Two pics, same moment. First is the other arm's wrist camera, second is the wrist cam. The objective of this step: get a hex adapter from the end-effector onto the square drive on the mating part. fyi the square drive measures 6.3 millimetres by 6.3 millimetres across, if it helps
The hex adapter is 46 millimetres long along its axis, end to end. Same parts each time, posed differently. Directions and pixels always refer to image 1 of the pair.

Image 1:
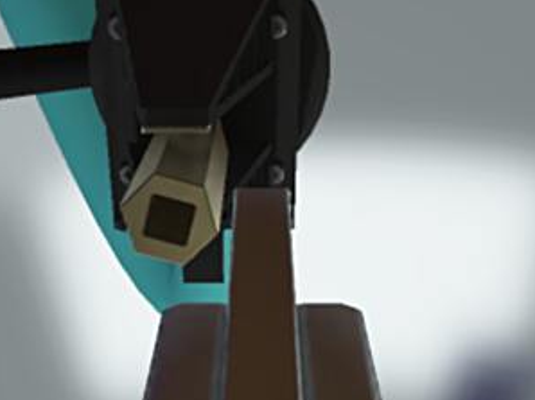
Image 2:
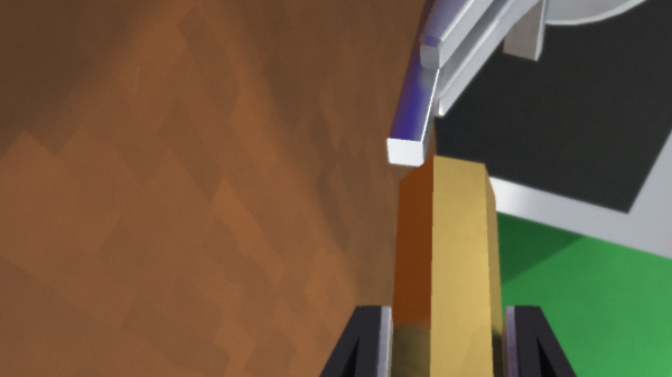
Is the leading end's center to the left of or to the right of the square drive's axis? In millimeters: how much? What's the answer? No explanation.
12 mm left
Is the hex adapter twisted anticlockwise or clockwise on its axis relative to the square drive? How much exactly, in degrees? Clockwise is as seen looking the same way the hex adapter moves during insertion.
16 deg anticlockwise
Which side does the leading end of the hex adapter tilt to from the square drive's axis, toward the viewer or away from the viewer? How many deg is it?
8 deg toward
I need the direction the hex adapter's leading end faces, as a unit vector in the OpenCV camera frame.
[-0.02, 0.47, -0.88]

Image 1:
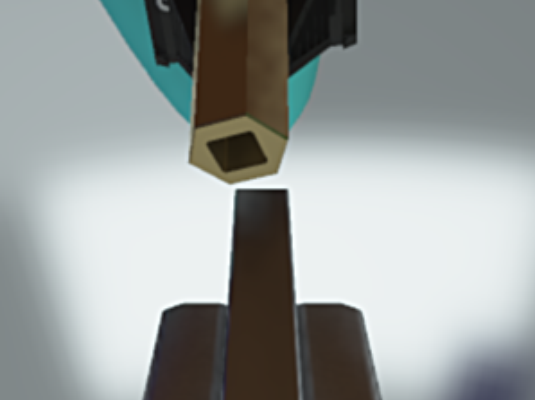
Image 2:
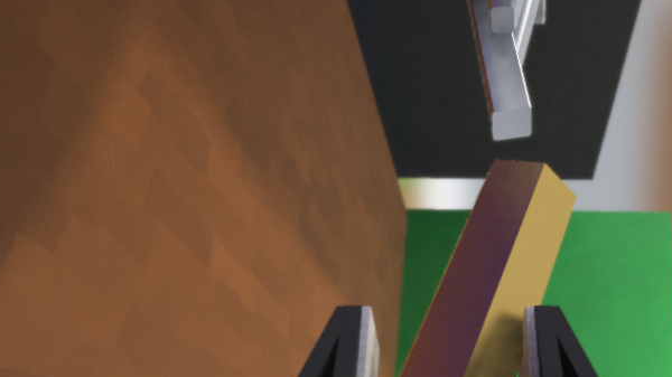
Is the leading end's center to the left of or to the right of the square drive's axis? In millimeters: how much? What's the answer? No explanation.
3 mm left
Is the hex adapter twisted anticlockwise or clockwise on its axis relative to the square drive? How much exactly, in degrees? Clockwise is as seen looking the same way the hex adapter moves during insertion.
19 deg clockwise
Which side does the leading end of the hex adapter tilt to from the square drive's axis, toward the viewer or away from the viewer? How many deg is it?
26 deg away
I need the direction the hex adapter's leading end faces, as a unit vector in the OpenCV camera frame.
[-0.02, 0.88, -0.47]

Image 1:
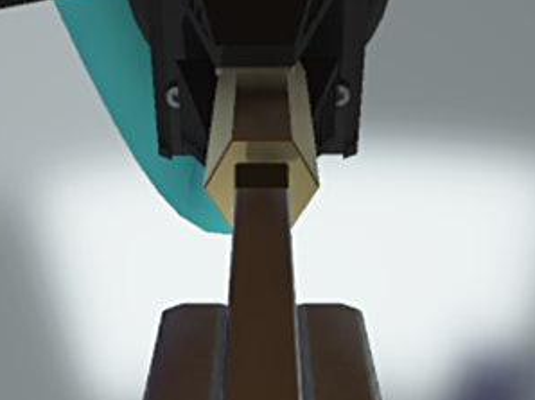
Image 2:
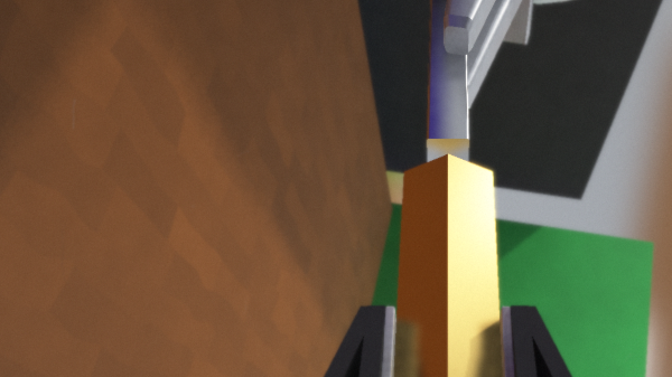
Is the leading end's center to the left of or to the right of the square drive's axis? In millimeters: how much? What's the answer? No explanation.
0 mm
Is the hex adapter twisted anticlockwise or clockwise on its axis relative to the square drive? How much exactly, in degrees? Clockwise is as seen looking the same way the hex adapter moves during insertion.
0 deg
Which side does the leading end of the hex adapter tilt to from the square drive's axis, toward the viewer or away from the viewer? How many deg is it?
0 deg
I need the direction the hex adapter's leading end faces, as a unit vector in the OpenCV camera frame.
[-0.03, 0.59, -0.81]

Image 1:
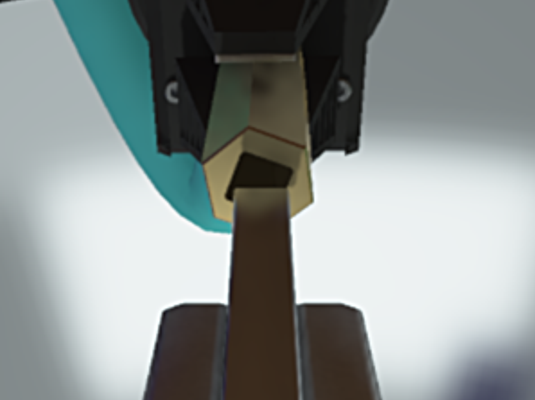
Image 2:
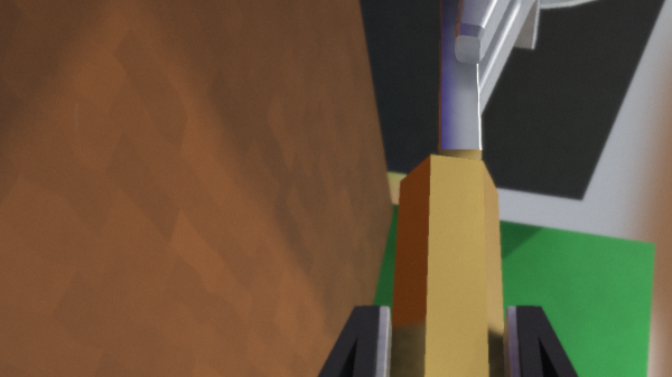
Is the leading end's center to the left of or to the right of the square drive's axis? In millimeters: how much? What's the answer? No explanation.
0 mm
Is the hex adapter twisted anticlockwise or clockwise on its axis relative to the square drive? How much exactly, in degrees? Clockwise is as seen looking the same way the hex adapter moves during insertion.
21 deg anticlockwise
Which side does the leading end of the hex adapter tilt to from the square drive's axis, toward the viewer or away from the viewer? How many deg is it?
0 deg
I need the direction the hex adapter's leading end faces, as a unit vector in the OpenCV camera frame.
[-0.04, 0.59, -0.80]

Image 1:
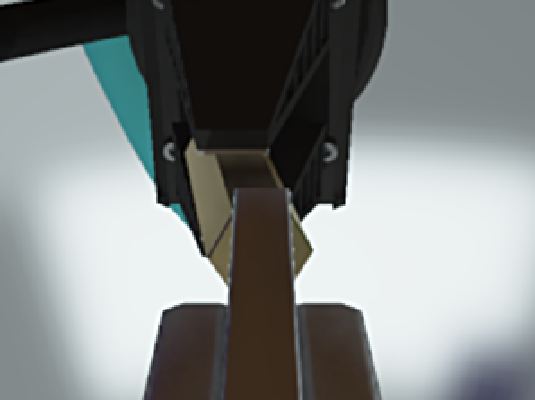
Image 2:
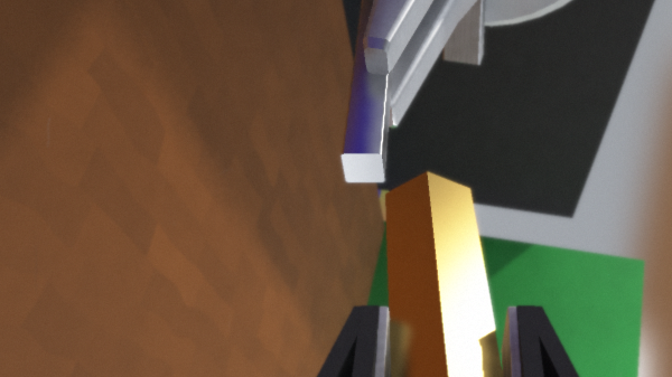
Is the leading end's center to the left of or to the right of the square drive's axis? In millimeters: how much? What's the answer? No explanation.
0 mm
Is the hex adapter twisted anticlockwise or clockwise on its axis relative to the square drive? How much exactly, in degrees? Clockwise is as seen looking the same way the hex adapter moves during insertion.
0 deg
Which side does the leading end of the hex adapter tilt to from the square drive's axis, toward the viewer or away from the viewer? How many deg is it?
5 deg toward
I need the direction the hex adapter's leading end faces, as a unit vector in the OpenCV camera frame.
[0.12, 0.51, -0.85]
